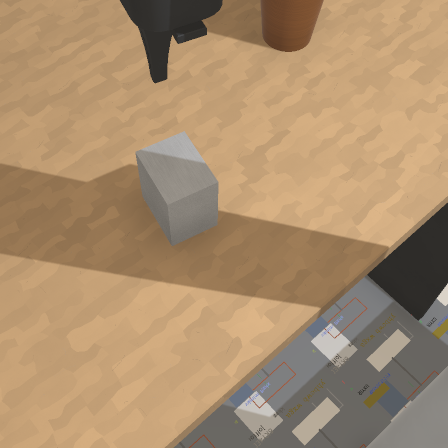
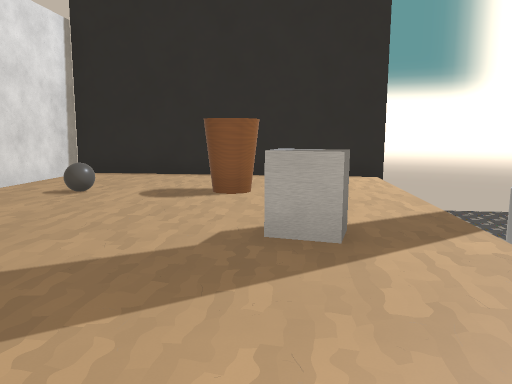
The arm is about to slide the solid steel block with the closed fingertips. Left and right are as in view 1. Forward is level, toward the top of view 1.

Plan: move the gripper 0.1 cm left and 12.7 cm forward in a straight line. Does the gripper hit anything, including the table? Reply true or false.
false
